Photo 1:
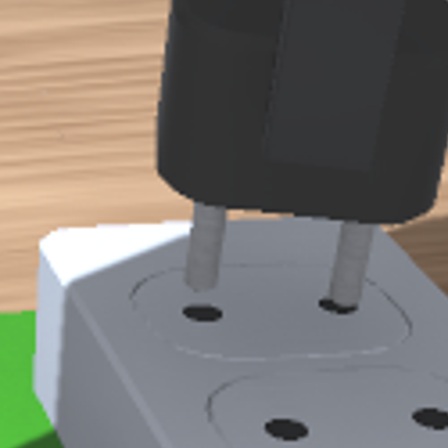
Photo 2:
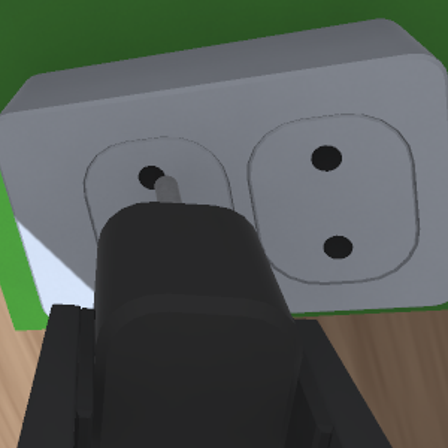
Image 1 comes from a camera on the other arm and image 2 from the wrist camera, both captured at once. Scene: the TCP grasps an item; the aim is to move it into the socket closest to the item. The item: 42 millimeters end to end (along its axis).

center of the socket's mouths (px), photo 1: (271, 309)
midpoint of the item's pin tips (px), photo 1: (272, 291)
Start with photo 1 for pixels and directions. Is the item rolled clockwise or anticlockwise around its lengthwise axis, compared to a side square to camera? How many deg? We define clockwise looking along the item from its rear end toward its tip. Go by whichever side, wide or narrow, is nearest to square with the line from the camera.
8 degrees anticlockwise
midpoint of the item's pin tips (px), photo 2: (161, 228)
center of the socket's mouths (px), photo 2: (161, 219)
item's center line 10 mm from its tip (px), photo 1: (283, 226)
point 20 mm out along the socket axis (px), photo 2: (152, 289)
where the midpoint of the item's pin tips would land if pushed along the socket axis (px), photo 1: (270, 309)
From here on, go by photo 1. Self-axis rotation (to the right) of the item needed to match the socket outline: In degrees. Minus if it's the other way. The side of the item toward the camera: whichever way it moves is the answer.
16
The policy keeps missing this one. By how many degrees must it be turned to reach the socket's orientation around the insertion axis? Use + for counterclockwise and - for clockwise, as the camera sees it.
16°
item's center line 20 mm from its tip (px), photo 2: (172, 299)
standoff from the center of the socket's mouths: 3 mm
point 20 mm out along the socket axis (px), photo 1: (285, 166)
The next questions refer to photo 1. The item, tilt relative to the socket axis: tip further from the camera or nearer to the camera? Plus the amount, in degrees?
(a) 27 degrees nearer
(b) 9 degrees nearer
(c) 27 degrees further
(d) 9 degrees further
d
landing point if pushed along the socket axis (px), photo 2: (162, 220)
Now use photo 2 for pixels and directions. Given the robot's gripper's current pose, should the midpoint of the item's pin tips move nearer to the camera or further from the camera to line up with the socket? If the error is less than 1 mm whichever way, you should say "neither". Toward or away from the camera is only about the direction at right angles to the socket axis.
neither
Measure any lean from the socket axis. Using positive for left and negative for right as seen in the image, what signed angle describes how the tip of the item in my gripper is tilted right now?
9°
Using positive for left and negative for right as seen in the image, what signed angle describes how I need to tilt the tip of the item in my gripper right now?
-9°
